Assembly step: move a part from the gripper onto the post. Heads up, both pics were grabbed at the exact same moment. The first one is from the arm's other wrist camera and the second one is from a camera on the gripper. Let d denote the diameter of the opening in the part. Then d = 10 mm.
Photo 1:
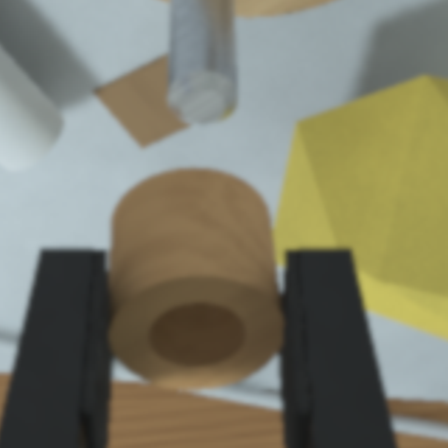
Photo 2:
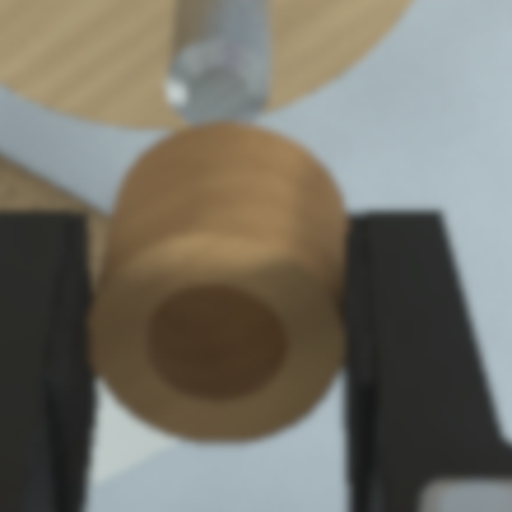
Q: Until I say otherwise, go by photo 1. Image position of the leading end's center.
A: (190, 224)
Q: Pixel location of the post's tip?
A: (202, 107)
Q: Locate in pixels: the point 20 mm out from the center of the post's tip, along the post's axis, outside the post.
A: (203, 222)
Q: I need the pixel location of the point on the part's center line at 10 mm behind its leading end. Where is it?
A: (194, 292)
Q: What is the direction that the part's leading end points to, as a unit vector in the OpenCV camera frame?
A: [-0.05, -0.66, 0.75]
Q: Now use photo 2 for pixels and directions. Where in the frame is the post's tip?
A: (218, 95)
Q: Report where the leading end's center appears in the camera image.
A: (230, 223)
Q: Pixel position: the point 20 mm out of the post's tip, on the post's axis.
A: (211, 219)
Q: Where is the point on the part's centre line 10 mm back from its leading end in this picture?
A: (221, 296)
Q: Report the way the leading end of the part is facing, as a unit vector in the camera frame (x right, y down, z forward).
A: [0.05, -0.55, 0.83]
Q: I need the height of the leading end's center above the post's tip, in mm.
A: 20.4
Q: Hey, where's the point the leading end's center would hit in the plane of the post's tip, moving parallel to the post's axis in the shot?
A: (235, 96)
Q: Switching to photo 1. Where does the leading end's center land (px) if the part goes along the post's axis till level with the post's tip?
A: (191, 107)
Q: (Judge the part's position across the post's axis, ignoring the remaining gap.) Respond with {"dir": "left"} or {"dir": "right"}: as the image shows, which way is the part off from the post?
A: {"dir": "left"}
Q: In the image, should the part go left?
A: No
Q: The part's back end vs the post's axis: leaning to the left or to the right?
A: Right
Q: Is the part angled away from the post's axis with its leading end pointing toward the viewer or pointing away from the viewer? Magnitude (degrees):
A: 0 deg
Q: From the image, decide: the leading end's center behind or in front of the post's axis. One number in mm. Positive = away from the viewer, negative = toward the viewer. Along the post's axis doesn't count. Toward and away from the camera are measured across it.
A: 0.0
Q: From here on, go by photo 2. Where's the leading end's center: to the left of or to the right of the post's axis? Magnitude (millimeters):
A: 1.5 mm right
